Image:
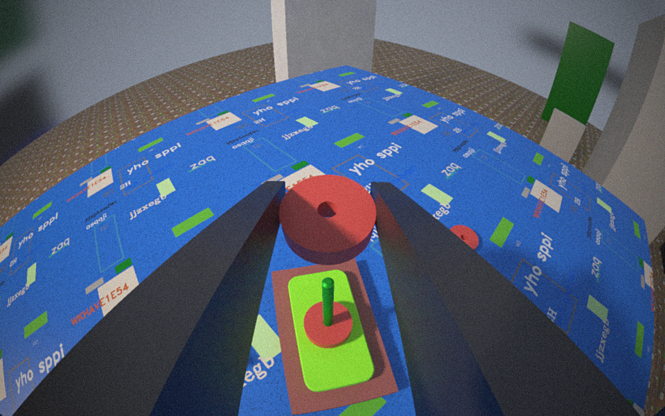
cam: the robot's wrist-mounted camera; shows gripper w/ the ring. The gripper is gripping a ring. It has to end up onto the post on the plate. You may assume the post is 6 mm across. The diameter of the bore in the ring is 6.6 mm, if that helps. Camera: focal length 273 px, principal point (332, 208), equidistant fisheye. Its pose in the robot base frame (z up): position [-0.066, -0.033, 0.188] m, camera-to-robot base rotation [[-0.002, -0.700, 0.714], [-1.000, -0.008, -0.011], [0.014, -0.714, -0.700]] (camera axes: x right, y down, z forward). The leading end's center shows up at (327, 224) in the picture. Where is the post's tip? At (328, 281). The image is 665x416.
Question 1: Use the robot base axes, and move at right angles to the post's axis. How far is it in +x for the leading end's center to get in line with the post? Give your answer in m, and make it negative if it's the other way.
0.003
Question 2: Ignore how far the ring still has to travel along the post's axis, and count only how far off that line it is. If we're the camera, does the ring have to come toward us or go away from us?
away from us
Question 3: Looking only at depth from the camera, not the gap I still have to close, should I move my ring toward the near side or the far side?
Toward the far side.
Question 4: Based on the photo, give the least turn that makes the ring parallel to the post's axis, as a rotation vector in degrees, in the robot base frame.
[0, 8, 0]
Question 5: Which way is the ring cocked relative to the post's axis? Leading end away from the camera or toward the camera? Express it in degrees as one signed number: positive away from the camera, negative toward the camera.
8
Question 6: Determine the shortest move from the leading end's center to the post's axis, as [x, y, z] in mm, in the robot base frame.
[2.7, -0.1, 0.0]
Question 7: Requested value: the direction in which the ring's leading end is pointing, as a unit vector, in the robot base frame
[0.13, -0.01, -0.99]
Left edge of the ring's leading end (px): (283, 224)
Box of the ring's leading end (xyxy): [283, 191, 372, 265]
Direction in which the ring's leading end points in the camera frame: [-0.01, 0.62, 0.79]
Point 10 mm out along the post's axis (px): (328, 270)
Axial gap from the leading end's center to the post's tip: 0.043 m
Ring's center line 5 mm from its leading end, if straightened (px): (327, 214)
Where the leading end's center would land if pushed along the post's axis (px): (327, 286)
